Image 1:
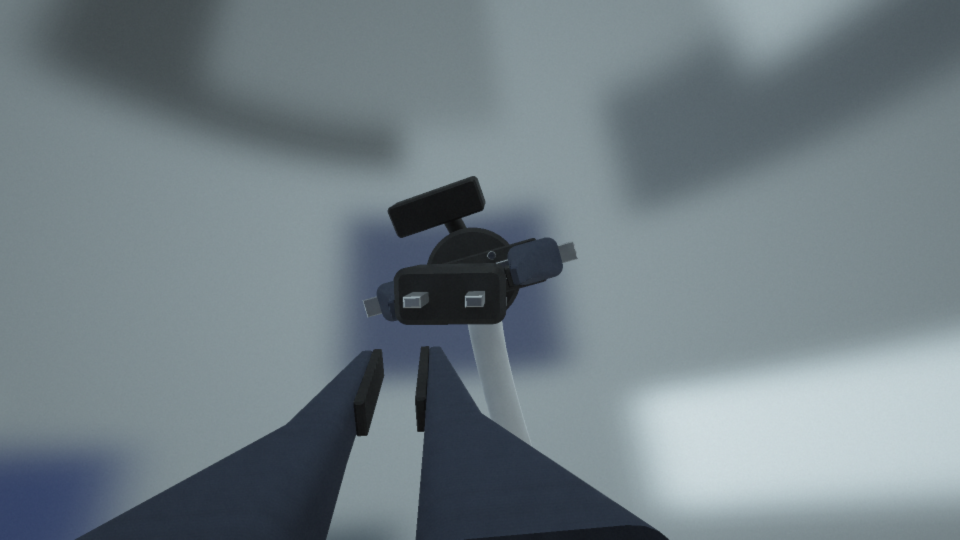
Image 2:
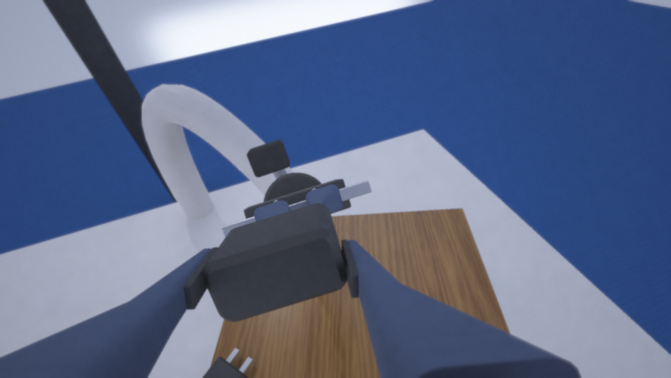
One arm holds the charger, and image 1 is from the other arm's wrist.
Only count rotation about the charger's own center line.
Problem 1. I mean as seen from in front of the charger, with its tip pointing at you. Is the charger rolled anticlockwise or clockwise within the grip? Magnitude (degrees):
Clockwise, 15°
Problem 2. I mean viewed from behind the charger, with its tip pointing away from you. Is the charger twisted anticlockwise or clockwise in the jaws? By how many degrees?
Anticlockwise, 15°
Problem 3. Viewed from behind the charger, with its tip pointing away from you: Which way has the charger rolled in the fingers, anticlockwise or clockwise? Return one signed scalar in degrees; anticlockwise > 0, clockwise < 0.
15
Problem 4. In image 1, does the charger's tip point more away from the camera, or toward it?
Toward
